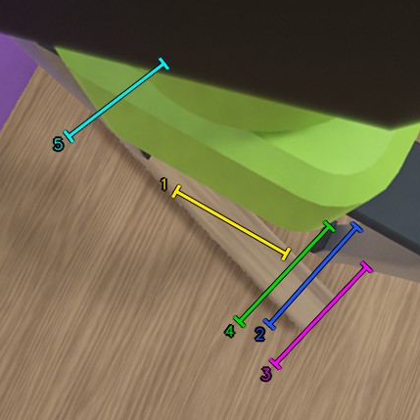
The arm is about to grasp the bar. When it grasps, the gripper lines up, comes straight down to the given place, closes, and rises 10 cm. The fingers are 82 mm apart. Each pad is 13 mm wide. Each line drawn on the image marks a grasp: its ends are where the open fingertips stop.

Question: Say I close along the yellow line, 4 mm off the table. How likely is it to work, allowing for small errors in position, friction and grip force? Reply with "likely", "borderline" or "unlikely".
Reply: unlikely
